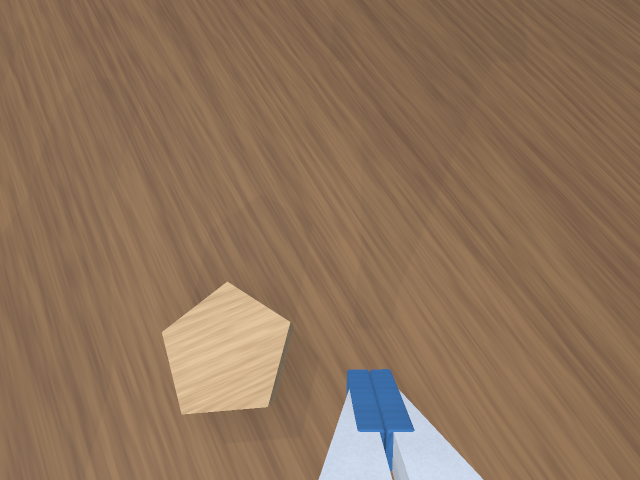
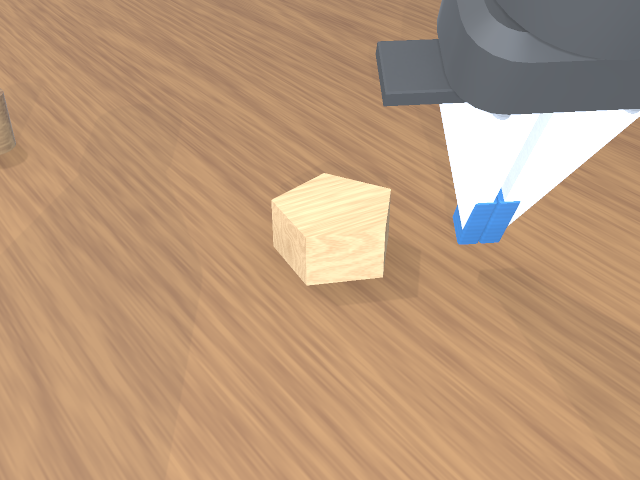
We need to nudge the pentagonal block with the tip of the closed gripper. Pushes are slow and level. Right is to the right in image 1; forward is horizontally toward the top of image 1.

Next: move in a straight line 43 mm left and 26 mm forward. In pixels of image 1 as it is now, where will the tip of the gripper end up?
(254, 311)

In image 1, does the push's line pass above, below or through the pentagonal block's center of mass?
Above it

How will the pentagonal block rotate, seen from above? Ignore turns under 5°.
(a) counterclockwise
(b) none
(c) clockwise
a

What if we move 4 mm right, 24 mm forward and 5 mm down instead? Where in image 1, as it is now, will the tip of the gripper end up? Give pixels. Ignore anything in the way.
(374, 317)
